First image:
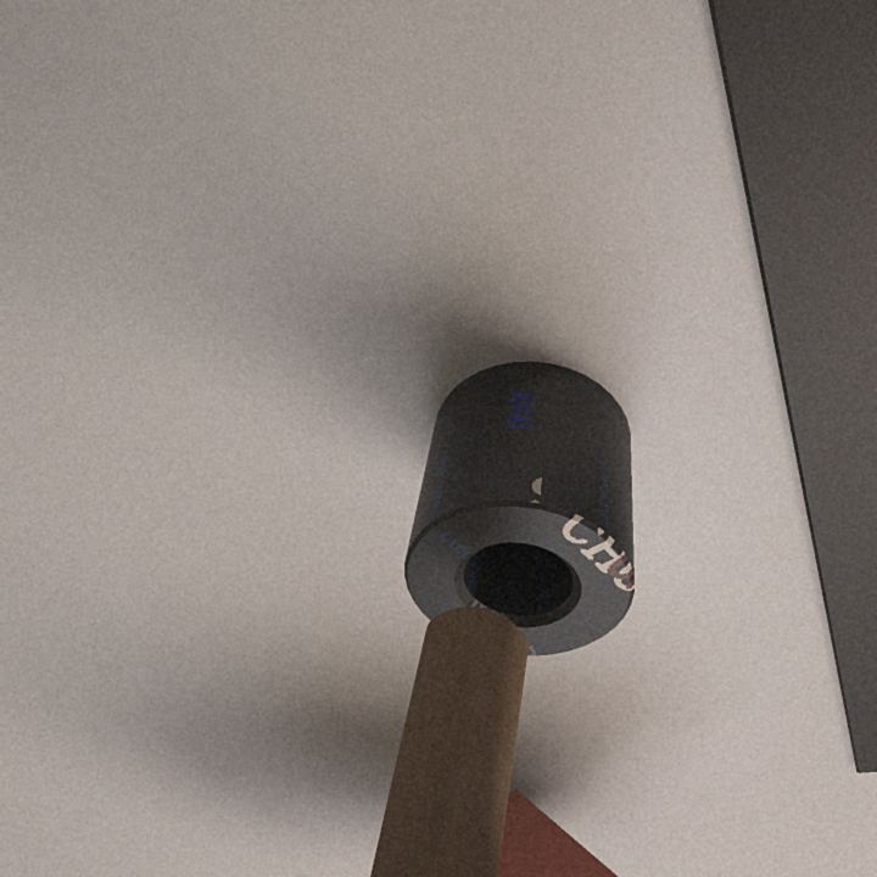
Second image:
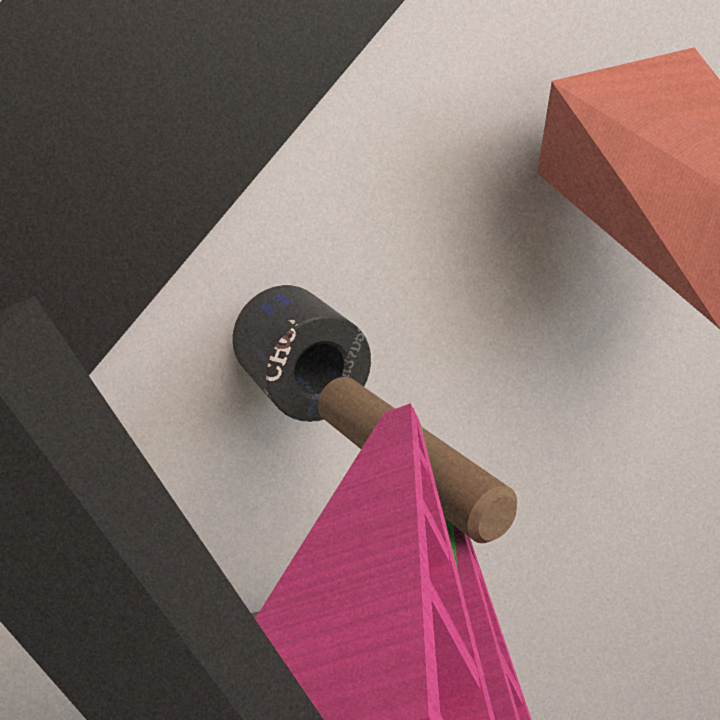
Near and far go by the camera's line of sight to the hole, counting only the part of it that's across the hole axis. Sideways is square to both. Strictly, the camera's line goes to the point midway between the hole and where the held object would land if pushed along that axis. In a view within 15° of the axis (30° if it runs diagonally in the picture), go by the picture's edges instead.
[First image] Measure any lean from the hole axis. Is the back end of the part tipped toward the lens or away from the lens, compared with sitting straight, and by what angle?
Away from the lens, 5°
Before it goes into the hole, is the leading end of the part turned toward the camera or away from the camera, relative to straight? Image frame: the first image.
toward
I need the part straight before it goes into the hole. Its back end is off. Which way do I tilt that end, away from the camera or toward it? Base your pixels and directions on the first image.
Toward the camera.
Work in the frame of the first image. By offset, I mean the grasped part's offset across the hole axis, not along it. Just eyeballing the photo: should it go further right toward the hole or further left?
It should go further right.
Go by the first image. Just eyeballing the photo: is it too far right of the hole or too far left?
It's too far left.
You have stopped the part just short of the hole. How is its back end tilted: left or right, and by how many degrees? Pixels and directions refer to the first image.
Left, 3°
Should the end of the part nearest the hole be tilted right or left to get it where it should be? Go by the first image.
left
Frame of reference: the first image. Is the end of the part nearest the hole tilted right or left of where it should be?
right
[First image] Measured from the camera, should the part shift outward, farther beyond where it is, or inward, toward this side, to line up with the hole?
Outward
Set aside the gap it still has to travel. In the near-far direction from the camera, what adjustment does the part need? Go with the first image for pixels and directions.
Move it farther from the camera.
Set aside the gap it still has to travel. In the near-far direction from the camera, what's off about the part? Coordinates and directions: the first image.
It's too near the camera.
